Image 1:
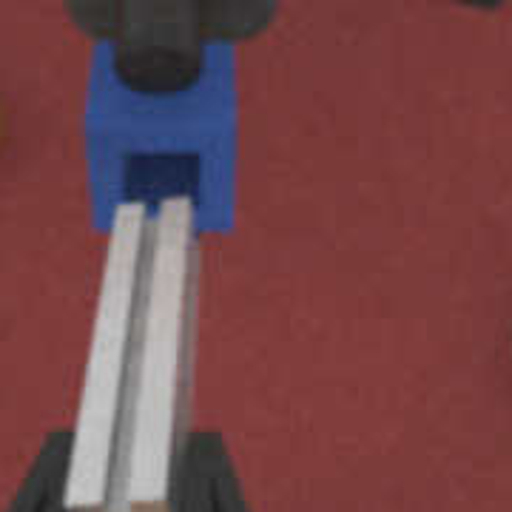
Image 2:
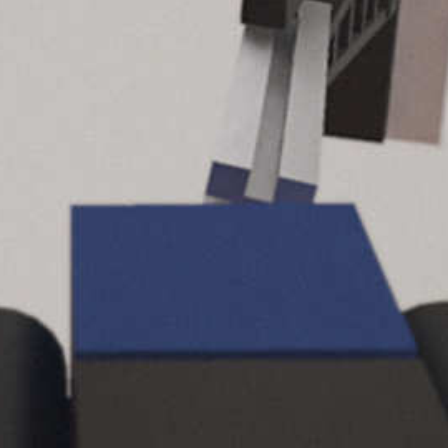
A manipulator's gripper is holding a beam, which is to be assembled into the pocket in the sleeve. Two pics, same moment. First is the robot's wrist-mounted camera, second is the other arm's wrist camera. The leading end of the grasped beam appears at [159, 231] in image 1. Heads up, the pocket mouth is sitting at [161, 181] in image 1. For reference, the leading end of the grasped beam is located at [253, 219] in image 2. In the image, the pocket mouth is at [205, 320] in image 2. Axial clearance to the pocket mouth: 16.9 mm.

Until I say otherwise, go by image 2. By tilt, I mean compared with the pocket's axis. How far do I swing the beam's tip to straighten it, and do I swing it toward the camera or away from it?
5°, away from the camera
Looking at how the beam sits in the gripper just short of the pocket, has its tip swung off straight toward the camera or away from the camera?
Its tip has swung 5° toward the camera.
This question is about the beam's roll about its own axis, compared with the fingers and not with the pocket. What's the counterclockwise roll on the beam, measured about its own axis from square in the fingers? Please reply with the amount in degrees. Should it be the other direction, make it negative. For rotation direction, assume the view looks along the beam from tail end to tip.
9
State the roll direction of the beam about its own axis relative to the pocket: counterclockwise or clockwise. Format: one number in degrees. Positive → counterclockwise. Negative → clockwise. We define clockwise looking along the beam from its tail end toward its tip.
10
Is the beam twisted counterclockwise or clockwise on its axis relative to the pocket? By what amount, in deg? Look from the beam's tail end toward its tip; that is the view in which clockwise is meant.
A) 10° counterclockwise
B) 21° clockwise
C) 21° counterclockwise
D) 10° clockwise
A
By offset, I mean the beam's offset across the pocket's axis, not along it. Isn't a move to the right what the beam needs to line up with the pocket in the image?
No
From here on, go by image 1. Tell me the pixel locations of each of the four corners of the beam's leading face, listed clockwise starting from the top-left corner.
[117, 205], [189, 197], [201, 256], [131, 264]
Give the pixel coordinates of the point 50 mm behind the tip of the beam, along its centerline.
[129, 498]
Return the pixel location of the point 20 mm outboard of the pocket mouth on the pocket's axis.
[158, 277]
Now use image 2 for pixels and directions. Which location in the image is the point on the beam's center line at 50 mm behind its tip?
[281, 45]
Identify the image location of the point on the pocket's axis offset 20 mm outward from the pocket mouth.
[183, 207]
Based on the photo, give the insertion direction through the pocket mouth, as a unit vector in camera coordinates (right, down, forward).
[-0.01, 0.43, -0.90]
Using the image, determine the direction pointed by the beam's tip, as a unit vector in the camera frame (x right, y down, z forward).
[-0.21, 0.39, -0.90]
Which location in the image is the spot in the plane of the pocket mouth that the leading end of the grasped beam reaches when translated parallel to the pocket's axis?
[280, 317]
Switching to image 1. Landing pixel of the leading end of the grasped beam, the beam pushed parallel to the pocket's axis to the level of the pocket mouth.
[162, 151]
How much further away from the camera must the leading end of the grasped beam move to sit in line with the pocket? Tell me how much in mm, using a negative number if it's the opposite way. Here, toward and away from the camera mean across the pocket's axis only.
6.2
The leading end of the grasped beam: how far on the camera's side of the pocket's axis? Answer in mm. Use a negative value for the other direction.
6.2
